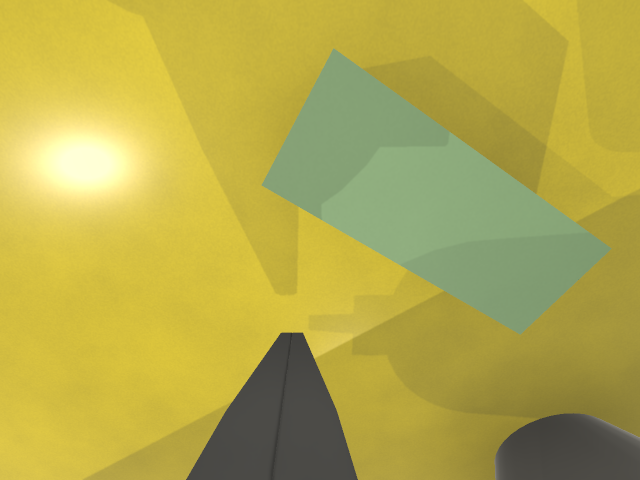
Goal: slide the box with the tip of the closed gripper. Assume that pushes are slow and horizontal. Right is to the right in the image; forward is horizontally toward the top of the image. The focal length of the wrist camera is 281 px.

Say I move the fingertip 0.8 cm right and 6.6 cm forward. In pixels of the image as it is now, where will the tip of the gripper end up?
(315, 134)

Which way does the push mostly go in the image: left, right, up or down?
up

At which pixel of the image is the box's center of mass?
(423, 203)

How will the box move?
It slides, and turns clockwise by about 25° (seen from above).

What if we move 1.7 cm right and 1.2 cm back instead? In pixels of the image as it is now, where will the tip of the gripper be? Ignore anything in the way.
(340, 365)
